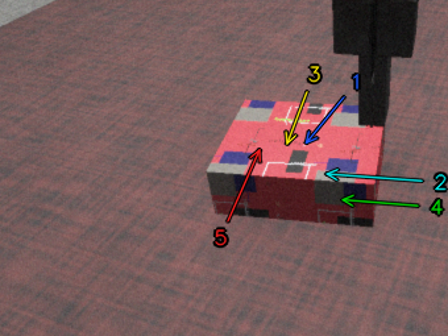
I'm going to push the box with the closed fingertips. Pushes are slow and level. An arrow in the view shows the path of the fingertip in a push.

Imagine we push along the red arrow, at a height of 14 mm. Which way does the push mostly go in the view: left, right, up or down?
up

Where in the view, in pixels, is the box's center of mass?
(303, 158)

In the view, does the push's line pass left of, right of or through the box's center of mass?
Left of it

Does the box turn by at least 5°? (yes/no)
yes
